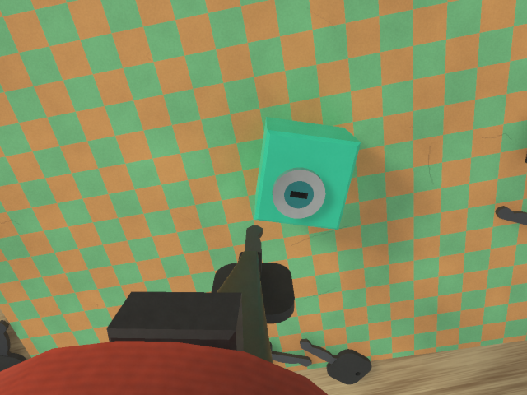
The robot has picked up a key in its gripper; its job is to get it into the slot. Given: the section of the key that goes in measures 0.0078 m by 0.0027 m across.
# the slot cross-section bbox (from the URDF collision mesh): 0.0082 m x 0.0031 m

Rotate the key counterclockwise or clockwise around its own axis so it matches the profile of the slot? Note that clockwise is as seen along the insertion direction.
clockwise

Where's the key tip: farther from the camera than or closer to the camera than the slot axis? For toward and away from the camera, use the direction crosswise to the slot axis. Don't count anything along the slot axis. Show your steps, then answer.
Tip at (255, 227), slot at (298, 194)
Gap along the axis ≈ 2.5 mm
Pushed straight in, it lands at (255, 225)
Its miss has a component of 26.0 px farther from the camera
Scale that way ≈ 1.91 px/mm
Offset = 26.0 / 1.91 = 13.6 mm
Answer: farther

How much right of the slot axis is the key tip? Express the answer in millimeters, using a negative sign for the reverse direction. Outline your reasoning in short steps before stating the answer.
Tip at (255, 227), slot at (298, 194)
Gap along the axis ≈ 2.5 mm
Pushed straight in, it lands at (255, 225)
Its miss has a component of 46.5 px left
Scale that way ≈ 2.13 px/mm
Offset = 46.5 / 2.13 = 21.8 mm
Answer: -21.8

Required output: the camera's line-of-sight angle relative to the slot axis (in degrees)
24°

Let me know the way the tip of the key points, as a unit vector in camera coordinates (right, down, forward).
[-0.01, -0.40, 0.92]

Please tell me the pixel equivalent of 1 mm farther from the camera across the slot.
2.0

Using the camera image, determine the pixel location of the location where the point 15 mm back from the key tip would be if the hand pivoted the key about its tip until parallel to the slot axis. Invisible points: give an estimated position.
(254, 244)
